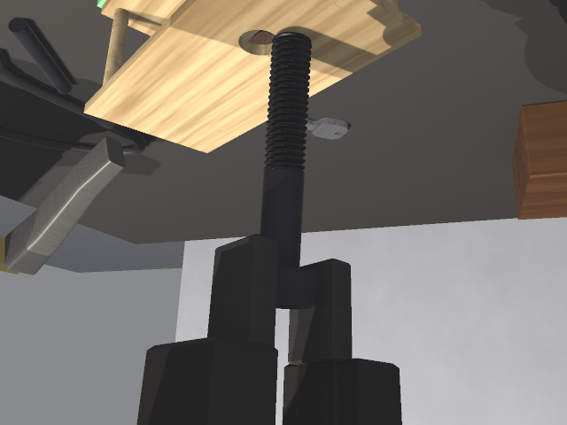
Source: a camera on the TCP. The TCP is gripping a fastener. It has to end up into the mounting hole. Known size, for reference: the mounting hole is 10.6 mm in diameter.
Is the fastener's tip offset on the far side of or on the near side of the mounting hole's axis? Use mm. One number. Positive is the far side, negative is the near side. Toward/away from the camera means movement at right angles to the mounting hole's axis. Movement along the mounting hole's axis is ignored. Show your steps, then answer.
Tip at (291, 40), mounting hole at (259, 43)
Gap along the axis ≈ 0.9 mm
Pushed straight in, it lands at (292, 37)
Its miss has a component of 7.6 px to the near side
Scale that way ≈ 2.45 px/mm
Offset = 7.6 / 2.45 = 3.1 mm
So: -3.1

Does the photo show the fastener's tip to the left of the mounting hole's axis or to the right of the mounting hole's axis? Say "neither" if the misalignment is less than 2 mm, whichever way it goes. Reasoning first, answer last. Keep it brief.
Tip at (291, 40), mounting hole at (259, 43)
Gap along the axis ≈ 0.9 mm
Pushed straight in, it lands at (292, 37)
Its miss has a component of 32.3 px right
Scale that way ≈ 4.02 px/mm
Offset = 32.3 / 4.02 = 8.0 mm
So: Right

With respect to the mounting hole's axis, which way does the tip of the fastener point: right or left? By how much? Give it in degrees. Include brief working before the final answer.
Tip at (291, 40)
50 mm back along its center line: (280, 243)
If it were straight, that would be at (284, 237)
The difference has a component of 3.0 px left
At about 4.46 px/mm, that's 3.0 / 4.46 = 0.7 mm
Its rear end leans asin(0.7 / 50) = 1° that way, so its tip points right
So: Right, 1°

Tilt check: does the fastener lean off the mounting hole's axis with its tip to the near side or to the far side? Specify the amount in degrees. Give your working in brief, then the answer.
If it were straight, the fastener would be seen about 54° from end-on
It's seen about 64° from end-on
Its rear end leans 64 - 54 = 10° to the far side, so its tip points to the near side
So: Near side, 10°
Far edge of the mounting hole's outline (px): (259, 55)
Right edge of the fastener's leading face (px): (311, 41)
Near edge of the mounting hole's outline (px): (259, 29)
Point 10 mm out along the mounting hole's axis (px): (257, 77)
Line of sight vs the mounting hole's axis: 55°
